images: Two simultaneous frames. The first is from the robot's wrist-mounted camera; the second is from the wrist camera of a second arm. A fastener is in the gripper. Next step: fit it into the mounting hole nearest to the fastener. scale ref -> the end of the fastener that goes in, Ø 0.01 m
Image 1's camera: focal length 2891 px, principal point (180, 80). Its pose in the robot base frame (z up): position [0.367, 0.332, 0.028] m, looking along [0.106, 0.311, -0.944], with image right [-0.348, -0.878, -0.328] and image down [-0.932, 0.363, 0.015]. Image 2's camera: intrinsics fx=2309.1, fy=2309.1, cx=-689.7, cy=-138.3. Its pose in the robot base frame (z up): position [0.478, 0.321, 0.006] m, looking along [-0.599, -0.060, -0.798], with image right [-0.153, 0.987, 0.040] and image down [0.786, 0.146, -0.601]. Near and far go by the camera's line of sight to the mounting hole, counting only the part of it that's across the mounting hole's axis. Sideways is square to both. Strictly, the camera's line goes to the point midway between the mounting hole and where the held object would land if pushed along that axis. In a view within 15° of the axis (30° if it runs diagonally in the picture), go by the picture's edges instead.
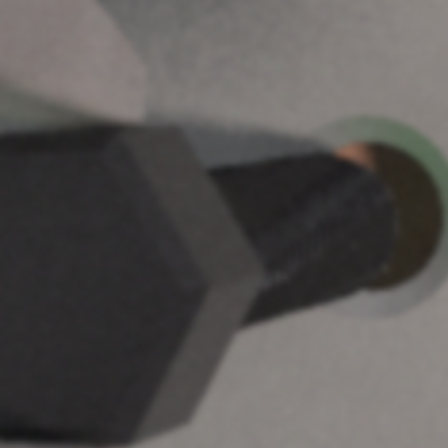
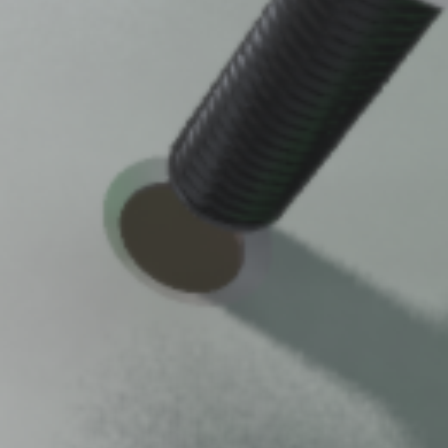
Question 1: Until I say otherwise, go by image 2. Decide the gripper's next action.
It's lined up and straight, so push it straight in.

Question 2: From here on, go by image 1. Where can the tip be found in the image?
(328, 225)

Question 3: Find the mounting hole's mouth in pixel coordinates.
(366, 217)

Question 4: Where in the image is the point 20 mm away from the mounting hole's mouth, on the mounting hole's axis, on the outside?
(280, 236)

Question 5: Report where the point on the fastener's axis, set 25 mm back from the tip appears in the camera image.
(207, 252)

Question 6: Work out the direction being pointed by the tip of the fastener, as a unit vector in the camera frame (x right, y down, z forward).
[0.33, -0.02, 0.94]

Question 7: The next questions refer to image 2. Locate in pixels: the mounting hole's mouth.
(187, 229)

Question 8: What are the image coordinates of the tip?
(225, 181)

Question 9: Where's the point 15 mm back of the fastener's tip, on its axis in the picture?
(296, 84)

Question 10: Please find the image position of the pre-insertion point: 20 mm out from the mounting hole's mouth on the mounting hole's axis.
(276, 107)

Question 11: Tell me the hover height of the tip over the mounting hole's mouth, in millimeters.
9

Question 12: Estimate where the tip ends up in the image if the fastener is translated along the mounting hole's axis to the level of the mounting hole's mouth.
(189, 230)

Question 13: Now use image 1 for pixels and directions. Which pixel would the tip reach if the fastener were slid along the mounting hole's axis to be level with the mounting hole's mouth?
(363, 217)
